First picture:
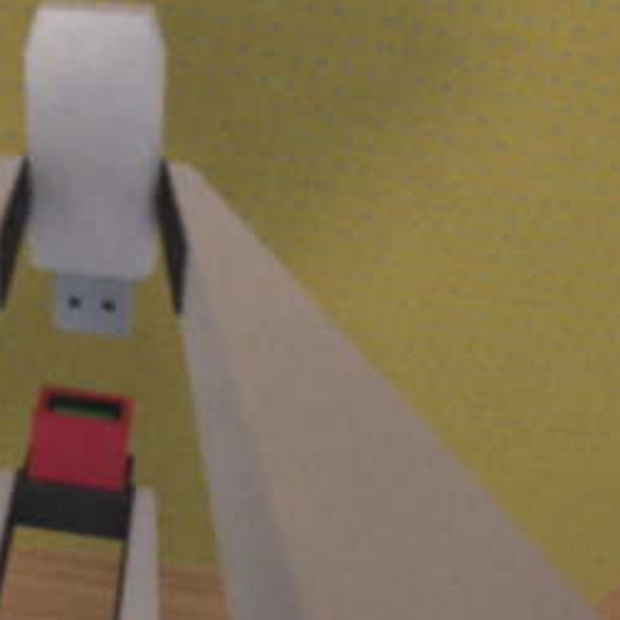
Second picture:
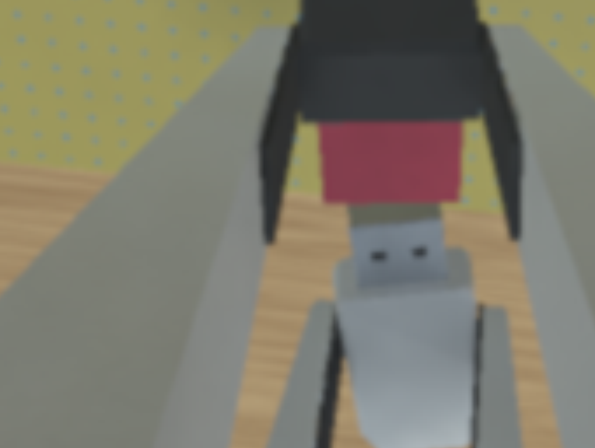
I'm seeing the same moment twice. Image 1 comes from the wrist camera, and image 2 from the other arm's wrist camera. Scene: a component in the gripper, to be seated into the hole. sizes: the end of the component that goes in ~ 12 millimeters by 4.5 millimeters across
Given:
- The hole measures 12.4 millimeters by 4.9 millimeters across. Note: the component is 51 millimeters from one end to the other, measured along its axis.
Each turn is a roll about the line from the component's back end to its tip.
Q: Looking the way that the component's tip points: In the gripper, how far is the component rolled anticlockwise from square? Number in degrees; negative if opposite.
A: -9

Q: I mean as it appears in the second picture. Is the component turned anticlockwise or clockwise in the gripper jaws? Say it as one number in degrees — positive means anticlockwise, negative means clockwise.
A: 9

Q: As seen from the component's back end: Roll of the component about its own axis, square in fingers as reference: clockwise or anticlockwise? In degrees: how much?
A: Clockwise, 9 degrees

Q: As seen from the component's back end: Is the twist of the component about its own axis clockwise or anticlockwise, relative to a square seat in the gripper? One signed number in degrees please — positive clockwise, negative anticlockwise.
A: 9
